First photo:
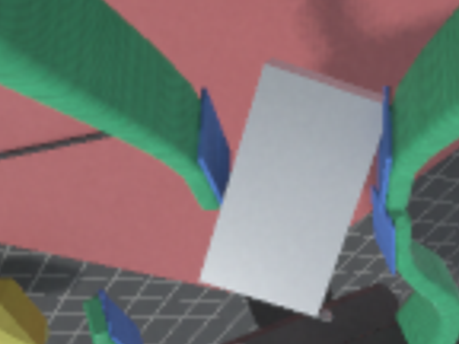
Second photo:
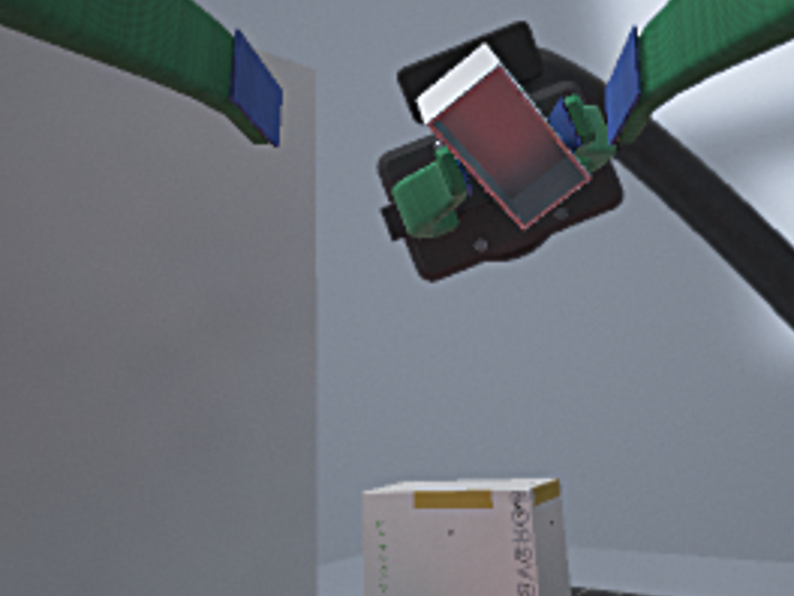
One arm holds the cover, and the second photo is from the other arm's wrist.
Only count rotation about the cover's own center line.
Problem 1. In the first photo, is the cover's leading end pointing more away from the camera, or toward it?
Away
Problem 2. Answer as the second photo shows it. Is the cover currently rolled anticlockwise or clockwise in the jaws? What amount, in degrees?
Anticlockwise, 19°
